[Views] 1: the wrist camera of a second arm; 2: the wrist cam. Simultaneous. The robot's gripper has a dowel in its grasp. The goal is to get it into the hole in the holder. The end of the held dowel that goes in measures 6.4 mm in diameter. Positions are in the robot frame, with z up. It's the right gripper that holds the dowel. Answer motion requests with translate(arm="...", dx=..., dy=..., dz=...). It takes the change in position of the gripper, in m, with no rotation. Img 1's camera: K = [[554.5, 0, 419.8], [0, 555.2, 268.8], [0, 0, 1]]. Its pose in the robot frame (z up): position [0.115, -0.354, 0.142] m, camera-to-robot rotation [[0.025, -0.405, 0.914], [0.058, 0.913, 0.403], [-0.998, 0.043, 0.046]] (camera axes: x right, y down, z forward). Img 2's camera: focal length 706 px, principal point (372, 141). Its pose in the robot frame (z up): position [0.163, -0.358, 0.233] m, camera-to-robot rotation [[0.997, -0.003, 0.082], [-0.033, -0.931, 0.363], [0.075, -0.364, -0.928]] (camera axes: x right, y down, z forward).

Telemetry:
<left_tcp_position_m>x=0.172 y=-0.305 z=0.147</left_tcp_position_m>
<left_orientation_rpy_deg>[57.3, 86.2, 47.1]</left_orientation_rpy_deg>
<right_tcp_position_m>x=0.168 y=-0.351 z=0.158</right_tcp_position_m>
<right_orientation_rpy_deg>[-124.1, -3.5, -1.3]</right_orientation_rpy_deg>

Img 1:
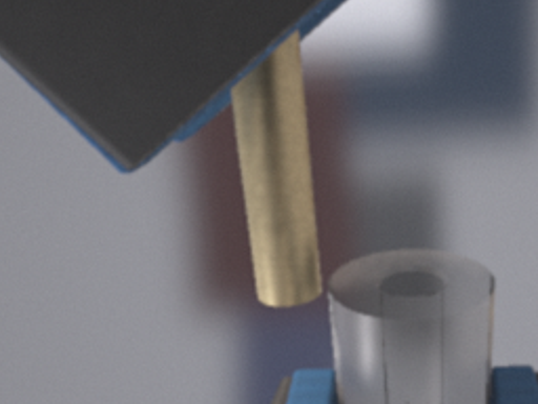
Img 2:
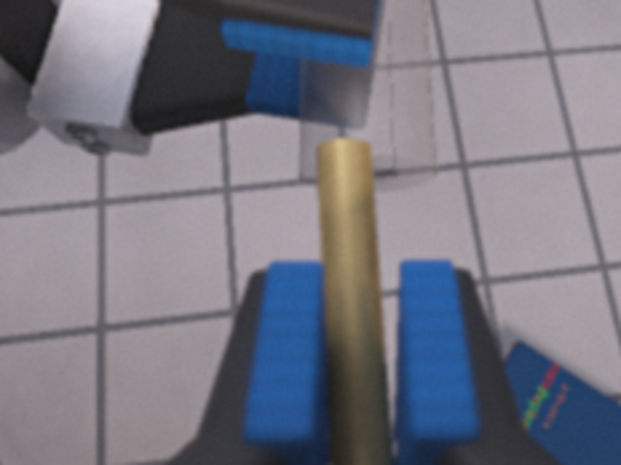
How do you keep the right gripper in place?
translate(arm="right", dx=0.000, dy=0.000, dz=0.000)
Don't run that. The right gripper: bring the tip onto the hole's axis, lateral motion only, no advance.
translate(arm="right", dx=0.004, dy=0.001, dz=-0.012)
